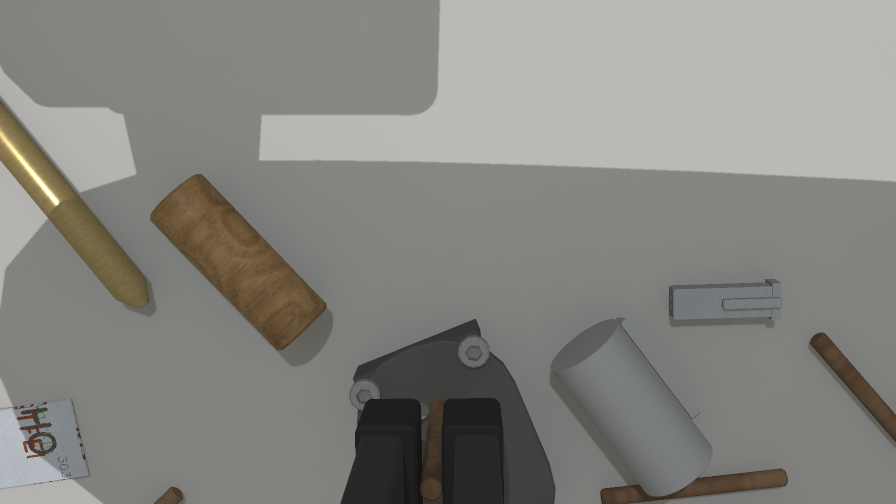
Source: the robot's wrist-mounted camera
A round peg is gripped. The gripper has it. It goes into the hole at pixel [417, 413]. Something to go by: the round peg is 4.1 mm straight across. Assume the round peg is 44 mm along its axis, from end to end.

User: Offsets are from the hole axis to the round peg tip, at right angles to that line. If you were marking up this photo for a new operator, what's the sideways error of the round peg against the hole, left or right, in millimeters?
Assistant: Right, 4.7 mm

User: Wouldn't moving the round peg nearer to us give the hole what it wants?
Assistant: No

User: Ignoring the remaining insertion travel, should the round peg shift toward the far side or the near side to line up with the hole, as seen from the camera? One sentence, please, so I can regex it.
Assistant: It should shift toward the far side.

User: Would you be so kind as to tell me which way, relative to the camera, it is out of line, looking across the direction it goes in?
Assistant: Toward the camera
